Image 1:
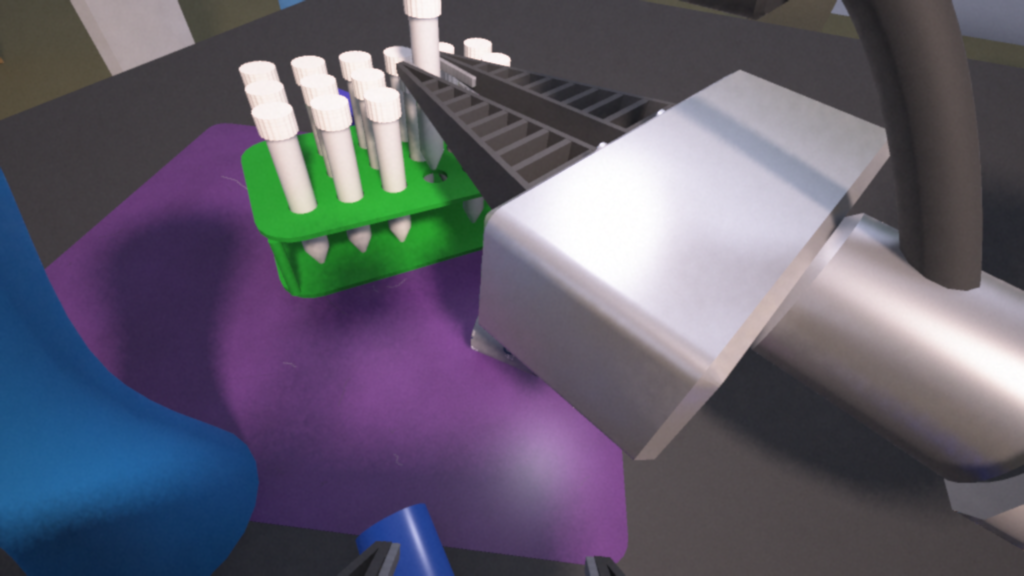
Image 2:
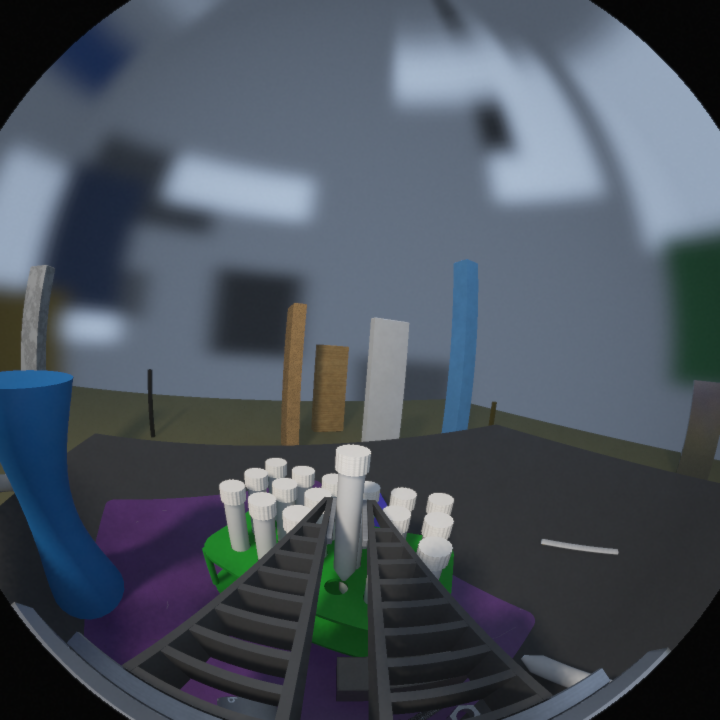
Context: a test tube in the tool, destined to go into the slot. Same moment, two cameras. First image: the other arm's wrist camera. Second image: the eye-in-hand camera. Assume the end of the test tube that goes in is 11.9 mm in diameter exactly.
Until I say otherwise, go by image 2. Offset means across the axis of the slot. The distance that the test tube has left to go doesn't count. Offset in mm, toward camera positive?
-6 mm
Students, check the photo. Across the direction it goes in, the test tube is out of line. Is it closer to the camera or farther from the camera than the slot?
Farther
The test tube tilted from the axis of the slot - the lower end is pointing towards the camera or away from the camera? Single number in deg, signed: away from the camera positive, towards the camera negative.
0
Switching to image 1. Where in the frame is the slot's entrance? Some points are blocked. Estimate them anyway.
(435, 176)
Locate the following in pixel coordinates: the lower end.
(433, 168)
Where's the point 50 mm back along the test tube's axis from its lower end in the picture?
(426, 69)
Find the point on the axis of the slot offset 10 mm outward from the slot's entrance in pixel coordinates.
(434, 158)
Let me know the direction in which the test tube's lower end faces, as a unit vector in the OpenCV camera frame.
[-0.07, 0.68, 0.73]
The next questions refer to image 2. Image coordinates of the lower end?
(343, 579)
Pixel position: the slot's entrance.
(336, 586)
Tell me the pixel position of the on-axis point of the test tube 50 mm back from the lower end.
(349, 511)
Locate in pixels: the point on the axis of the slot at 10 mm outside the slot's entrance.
(336, 575)
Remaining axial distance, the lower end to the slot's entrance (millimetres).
0 mm
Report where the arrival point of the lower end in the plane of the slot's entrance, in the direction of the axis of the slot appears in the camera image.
(343, 579)
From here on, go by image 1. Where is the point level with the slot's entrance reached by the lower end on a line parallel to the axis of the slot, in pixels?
(433, 168)
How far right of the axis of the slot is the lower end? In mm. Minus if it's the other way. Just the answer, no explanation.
-1
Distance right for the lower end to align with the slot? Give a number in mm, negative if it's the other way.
1
